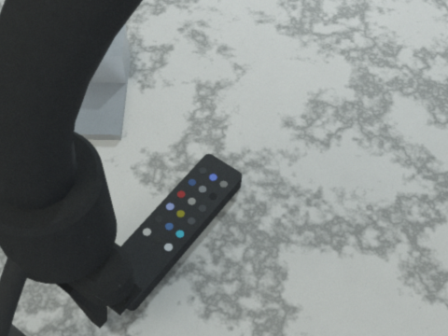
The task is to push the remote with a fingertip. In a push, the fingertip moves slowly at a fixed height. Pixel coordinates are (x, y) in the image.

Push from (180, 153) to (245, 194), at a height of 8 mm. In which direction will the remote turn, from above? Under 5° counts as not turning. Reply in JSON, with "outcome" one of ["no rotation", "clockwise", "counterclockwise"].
{"outcome": "clockwise"}
